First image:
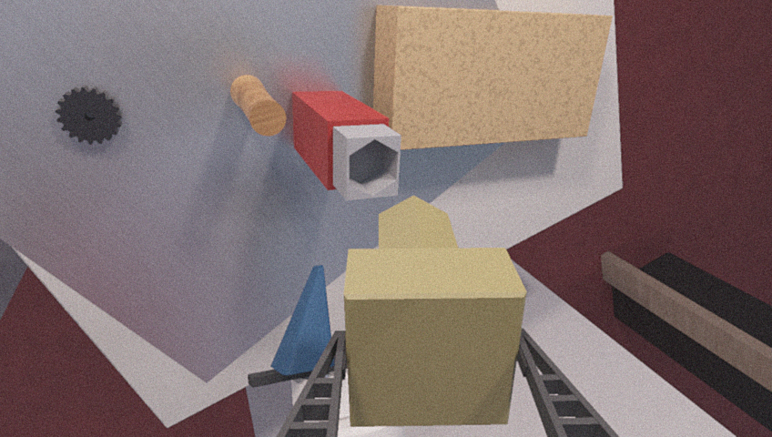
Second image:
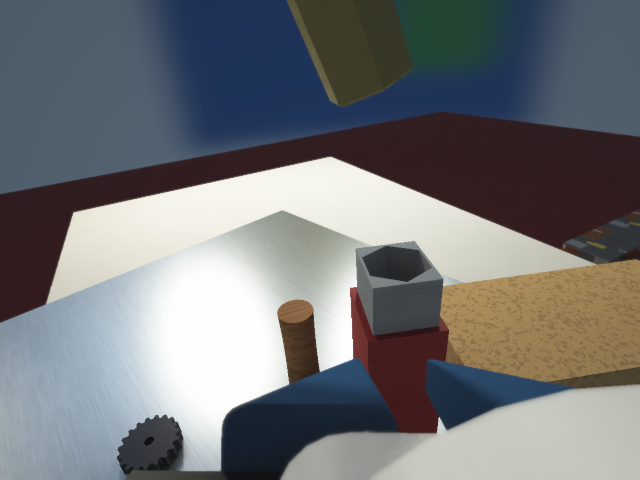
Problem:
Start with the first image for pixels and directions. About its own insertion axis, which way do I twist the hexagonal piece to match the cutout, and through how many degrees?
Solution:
Clockwise, through 3.1 degrees.

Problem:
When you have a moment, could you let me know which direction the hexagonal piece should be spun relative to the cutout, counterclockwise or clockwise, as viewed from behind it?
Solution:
Clockwise

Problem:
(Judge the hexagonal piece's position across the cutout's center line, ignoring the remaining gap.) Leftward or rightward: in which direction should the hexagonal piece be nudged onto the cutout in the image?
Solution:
Rightward

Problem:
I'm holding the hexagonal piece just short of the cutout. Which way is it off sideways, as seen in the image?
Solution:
Left.

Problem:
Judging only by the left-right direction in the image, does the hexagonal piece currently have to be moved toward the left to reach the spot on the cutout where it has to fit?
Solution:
No

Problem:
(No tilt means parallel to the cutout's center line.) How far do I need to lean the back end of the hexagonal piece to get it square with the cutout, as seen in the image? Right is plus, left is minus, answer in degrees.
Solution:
21.0°

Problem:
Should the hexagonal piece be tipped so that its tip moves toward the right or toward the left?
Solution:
Its tip should move toward the left.
